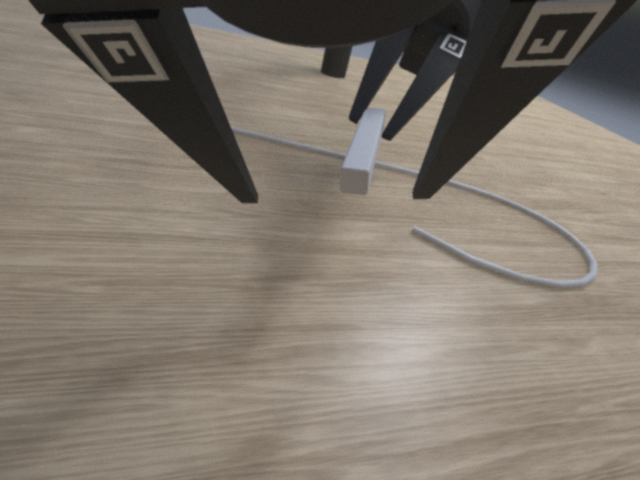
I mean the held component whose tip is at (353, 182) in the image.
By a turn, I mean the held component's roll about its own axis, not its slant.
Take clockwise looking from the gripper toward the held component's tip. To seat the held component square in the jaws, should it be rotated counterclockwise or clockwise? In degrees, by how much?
19° counterclockwise
